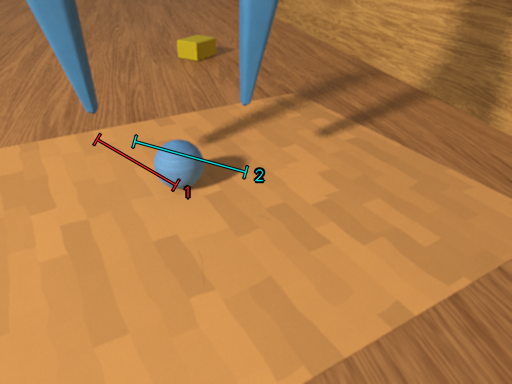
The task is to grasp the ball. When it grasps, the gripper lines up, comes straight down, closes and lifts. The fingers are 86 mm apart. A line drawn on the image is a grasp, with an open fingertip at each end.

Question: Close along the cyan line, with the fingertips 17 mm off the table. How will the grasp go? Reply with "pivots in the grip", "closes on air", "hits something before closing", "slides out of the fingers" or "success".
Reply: success
